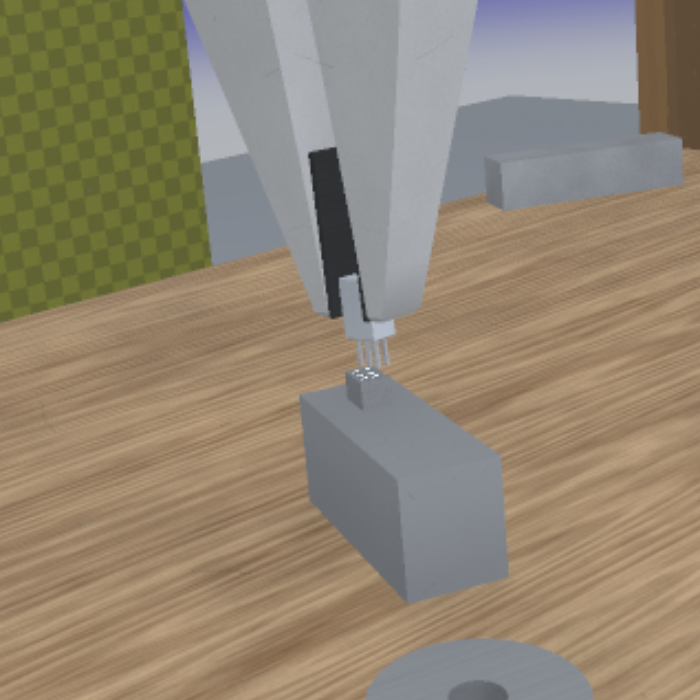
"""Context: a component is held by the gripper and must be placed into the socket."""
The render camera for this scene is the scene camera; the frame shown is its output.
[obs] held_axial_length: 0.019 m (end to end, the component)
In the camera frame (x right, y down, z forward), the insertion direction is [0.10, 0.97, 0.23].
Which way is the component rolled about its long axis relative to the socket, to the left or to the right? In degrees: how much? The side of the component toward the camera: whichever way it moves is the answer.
Unclear from this view: somewhere between 1.0 degrees right and 37.0 degrees right. I'd look again from closer, or from another side.
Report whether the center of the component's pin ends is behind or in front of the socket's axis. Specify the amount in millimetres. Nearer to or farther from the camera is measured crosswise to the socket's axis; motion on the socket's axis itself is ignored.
In front, 3.8 mm
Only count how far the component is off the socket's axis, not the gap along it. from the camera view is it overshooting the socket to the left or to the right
to the right
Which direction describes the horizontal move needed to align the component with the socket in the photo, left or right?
Left
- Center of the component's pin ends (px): [374, 365]
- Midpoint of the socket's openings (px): [367, 374]
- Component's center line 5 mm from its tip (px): [371, 342]
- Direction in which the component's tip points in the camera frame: [0.13, 0.98, 0.15]
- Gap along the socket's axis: 3.2 mm
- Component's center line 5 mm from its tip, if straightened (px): [372, 342]
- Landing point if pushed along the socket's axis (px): [375, 379]
